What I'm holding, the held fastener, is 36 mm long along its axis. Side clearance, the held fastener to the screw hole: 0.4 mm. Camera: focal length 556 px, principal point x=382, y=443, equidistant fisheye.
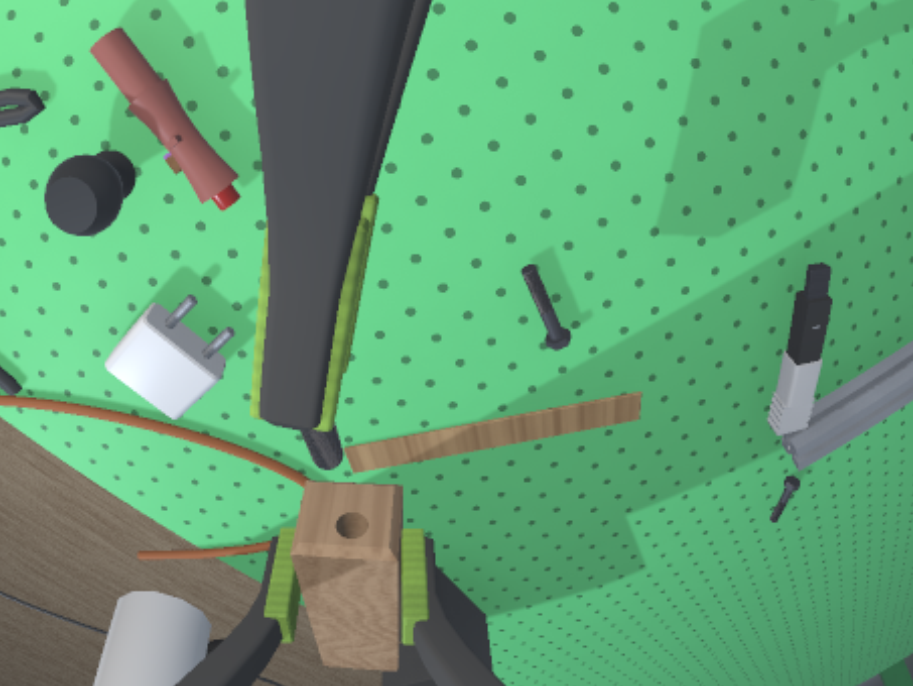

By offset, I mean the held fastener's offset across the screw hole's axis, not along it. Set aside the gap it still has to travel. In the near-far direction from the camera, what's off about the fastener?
It's too far from the camera.
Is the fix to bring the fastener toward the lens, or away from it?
Toward the lens, 3 mm.
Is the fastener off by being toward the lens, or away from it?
Away from the lens, 3 mm.
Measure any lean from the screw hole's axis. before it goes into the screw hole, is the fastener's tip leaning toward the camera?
no
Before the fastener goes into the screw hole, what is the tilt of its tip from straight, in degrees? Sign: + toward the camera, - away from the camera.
-21°
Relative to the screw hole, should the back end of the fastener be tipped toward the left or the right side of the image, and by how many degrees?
Toward the right side, 4 degrees
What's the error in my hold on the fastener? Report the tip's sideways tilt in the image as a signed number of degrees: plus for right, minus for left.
4°
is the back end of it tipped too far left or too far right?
left
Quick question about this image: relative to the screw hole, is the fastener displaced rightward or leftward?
It's displaced leftward.
